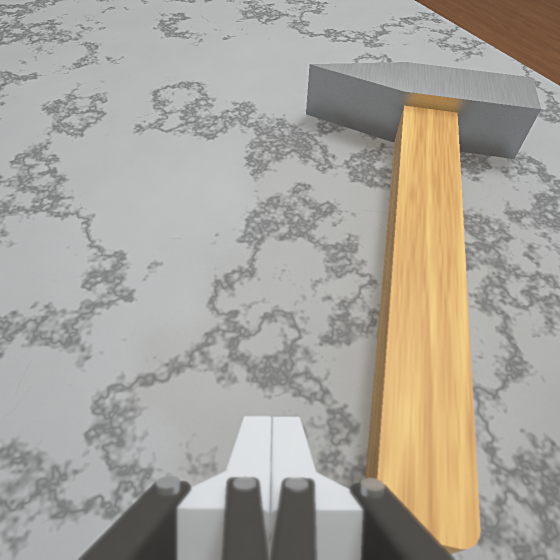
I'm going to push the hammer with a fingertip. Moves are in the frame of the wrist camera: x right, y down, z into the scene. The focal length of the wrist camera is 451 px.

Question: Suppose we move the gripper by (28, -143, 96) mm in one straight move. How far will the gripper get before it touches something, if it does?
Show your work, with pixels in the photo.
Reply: Path of the gripper's tip: (271, 451) to (330, 94)
Height above the table: 15 mm to 25 mm
Nothing is in the way.
Answer: All the way

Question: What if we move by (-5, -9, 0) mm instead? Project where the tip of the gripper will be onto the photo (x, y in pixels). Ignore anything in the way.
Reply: (255, 421)

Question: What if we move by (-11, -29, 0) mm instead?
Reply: (233, 350)

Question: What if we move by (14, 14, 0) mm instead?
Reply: (318, 499)

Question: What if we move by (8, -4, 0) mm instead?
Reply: (299, 438)

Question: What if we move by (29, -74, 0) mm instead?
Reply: (371, 195)

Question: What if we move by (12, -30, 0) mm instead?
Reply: (313, 346)

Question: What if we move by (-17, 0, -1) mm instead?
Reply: (212, 455)
